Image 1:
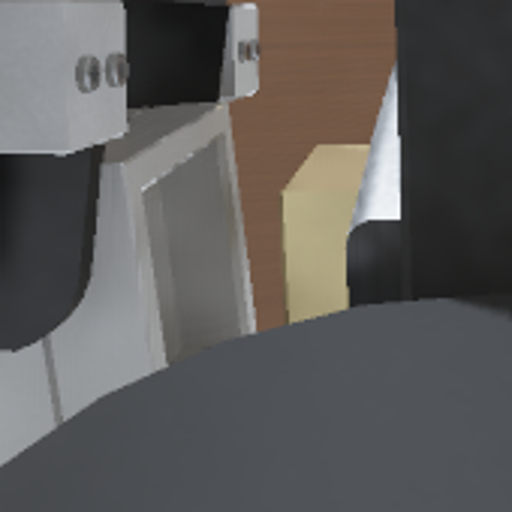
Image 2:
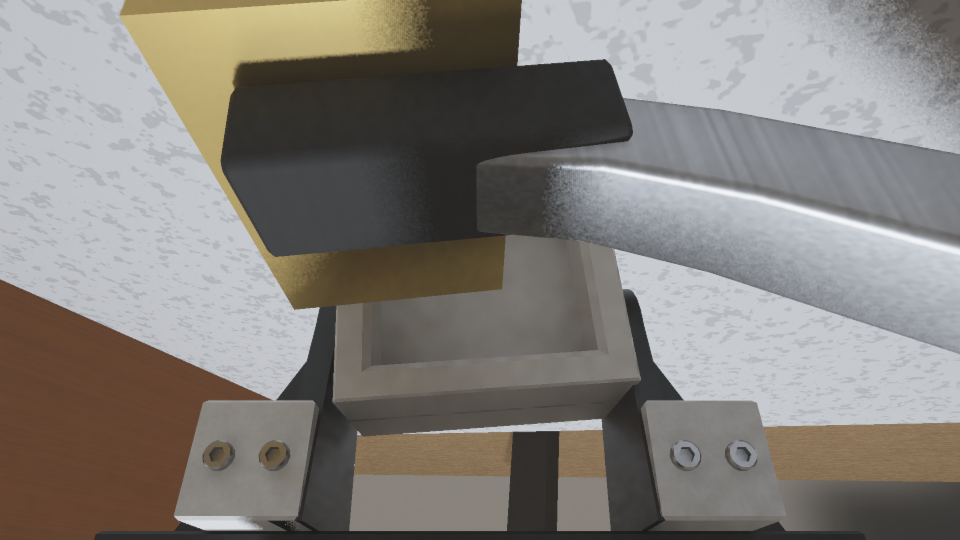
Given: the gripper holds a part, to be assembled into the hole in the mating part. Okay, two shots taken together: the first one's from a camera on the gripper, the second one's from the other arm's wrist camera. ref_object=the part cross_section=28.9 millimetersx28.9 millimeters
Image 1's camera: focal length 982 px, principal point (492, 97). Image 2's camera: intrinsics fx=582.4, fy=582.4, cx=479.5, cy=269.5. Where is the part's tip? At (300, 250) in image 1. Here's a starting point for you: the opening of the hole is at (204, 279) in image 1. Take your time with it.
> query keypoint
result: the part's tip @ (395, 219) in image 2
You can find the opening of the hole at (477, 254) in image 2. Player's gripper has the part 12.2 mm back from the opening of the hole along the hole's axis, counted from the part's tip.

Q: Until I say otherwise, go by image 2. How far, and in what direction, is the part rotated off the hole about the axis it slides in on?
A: 2 degrees counterclockwise

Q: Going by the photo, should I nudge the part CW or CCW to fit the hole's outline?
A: Nudge it 2° CW.

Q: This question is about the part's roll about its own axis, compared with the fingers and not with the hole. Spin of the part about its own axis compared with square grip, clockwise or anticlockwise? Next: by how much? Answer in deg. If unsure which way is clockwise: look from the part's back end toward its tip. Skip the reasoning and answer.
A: 0°

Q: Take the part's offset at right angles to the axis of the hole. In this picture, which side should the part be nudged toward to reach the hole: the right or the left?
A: It should be nudged toward the right.

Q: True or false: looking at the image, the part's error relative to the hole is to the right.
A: False

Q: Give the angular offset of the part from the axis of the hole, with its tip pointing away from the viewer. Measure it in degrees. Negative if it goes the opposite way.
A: -4

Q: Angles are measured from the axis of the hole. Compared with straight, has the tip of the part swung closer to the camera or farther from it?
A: closer
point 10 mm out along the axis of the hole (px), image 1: (269, 274)
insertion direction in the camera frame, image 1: [-1.00, 0.08, 0.02]
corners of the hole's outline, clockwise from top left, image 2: (371, 173), (567, 162), (599, 347), (369, 363)
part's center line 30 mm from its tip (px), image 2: (362, 57)
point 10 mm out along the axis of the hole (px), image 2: (477, 224)
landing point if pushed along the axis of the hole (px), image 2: (404, 256)
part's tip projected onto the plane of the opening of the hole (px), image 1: (227, 255)

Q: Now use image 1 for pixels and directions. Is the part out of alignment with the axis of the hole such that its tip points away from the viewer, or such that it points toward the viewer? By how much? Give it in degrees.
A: toward, 1°
